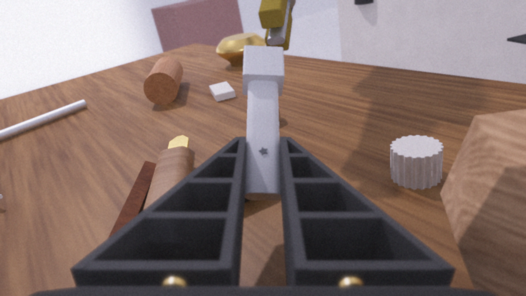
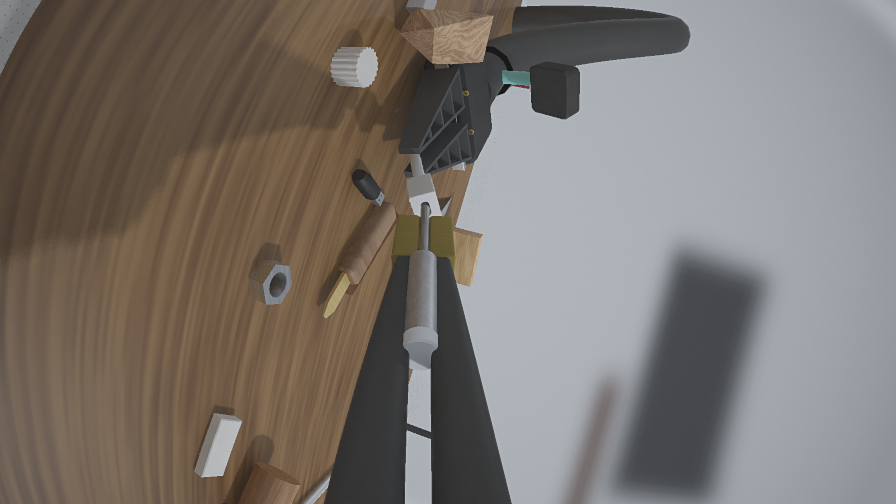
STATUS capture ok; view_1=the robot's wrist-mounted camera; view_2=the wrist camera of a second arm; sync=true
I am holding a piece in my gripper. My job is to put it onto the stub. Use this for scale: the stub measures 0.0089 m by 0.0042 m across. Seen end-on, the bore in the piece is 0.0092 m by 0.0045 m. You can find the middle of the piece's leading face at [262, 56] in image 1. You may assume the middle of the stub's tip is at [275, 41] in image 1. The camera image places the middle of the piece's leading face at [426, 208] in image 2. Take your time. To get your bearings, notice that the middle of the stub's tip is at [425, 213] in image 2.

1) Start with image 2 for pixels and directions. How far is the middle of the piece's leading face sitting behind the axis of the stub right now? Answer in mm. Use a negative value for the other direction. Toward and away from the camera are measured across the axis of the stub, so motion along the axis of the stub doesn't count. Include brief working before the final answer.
Image 2: leading end at [426, 208], stub at [425, 213]
Image 1: leading end at [262, 56], stub at [275, 41]
Let g be the gap along the axis, d the offset away from image 2's camera, and s the offset to the right in image 2
s ≈ 0.4 mm
In image 2 it looks 2.1 mm out along the axis: 0.5 g - 0.86 d = 2.1
In image 1 it looks 8.1 mm out along the axis: 0.55 g + 0.28 d - 0.78 s = 8.1
Solving: g = 12.8 mm, d = 5.0 mm
Final answer: 5.0
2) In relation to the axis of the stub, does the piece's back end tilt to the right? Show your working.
Leading end at [426, 208]
50 mm back along its center line: [416, 163]
If it were straight, that would be at [427, 170]
The difference has a component of 11.6 px to the left
At about 1.6 px/mm, that's 11.6 / 1.6 = 7.2 mm
Its back end leans asin(7.2 / 50) = 8° that way, so its leading end points to the right
Final answer: no
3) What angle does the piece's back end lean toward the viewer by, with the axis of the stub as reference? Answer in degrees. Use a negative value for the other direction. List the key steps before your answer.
Leading end at [426, 208]
50 mm back along its center line: [416, 163]
If it were straight, that would be at [427, 170]
The difference has a component of 6.5 px toward the viewer
At about 1.46 px/mm, that's 6.5 / 1.46 = 4.5 mm
Its back end leans asin(4.5 / 50) = 5° that way, so its leading end points away from the viewer
Final answer: 5
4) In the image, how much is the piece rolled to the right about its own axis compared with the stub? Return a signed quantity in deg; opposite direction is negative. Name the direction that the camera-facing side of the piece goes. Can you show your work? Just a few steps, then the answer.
Across its leading end, its midline runs from [413, 212] to [439, 205]
Matched to the stub, that would run from [412, 209] to [439, 208]
So it's rolled about 17° to the left
Final answer: -17
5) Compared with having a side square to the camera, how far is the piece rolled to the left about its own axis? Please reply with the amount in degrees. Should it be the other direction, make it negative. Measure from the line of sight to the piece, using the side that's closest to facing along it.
4
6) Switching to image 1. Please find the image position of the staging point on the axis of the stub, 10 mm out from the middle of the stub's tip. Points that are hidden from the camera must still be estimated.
[273, 53]
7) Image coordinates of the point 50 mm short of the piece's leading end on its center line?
[262, 144]
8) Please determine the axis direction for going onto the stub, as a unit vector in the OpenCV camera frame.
[0.12, -0.76, 0.64]
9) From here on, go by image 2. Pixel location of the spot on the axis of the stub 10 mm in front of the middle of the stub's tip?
[425, 202]
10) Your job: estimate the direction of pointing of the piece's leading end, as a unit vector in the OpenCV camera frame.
[0.17, 0.66, -0.73]
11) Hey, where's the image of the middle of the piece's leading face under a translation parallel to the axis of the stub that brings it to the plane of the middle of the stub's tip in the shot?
[425, 222]
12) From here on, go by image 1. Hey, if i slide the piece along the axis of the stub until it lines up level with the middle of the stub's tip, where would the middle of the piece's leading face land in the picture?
[266, 41]
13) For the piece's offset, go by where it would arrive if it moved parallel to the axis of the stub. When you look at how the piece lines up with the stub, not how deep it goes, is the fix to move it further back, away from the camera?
No
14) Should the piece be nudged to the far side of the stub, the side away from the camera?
No
